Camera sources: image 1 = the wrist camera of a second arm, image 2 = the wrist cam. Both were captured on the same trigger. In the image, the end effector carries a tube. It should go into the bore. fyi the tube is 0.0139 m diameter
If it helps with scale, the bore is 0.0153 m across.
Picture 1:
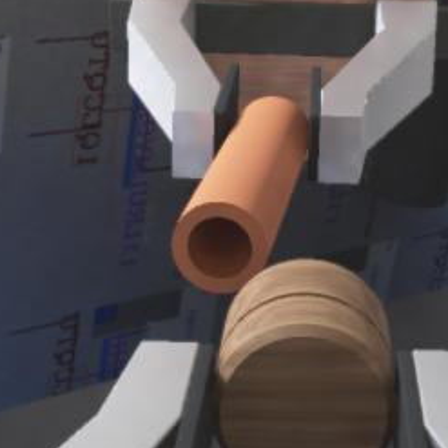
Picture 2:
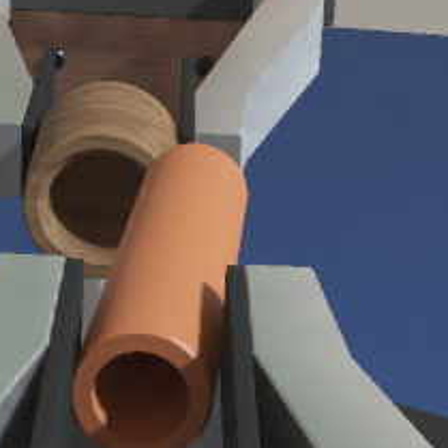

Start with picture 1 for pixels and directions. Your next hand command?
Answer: Swing the tube's rear end 5 deg left and 3 deg away from the camera, pivoting on its tip. Shift the tube 13.7 mm right and 6.4 mm away from the camera. Then slide it straight in.
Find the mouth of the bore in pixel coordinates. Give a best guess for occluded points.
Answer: (306, 336)
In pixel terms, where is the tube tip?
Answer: (219, 248)
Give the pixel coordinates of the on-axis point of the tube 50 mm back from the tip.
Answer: (265, 151)
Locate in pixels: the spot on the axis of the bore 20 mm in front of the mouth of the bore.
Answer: (308, 287)
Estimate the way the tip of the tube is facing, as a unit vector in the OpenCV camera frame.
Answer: [-0.09, 0.35, -0.93]
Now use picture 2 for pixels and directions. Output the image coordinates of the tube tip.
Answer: (194, 194)
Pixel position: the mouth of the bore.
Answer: (100, 207)
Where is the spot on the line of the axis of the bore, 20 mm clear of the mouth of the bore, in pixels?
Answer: (92, 264)
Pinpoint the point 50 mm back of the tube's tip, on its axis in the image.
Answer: (154, 345)
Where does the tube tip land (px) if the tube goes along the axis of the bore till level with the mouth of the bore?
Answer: (194, 159)
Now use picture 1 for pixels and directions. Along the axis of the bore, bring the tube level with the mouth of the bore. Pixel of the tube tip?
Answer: (212, 278)
